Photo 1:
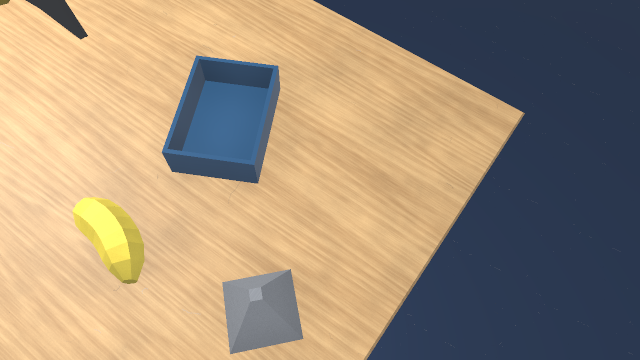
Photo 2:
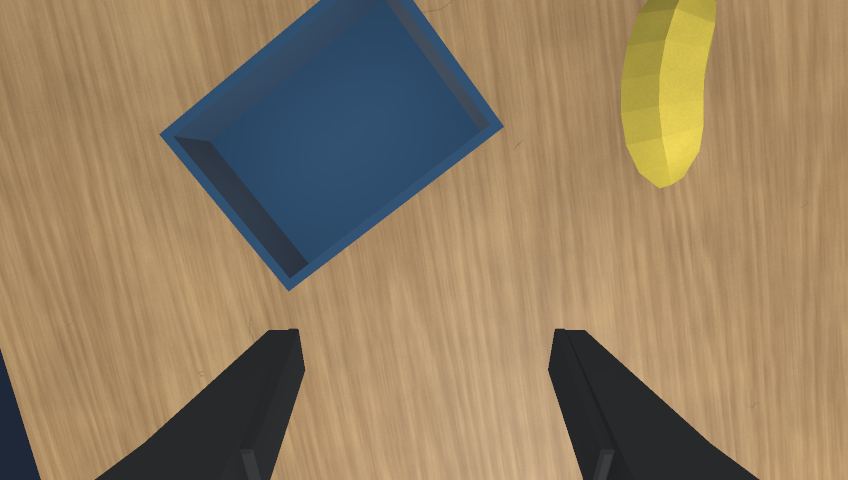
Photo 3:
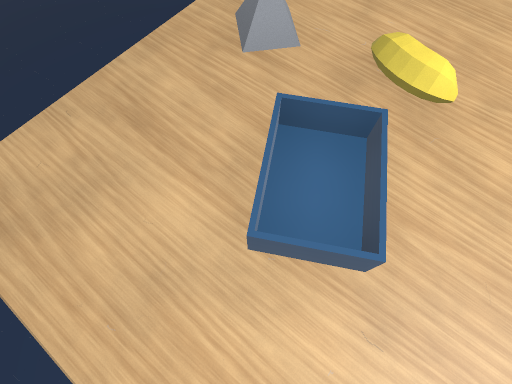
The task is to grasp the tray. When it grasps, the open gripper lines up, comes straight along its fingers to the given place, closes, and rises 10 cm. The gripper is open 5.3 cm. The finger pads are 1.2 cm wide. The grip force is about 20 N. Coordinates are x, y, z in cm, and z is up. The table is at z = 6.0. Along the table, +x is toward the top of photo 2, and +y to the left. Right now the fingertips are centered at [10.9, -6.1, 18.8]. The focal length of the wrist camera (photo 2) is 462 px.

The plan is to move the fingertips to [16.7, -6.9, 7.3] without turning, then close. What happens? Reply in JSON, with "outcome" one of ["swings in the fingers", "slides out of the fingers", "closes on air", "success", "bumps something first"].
{"outcome": "success"}
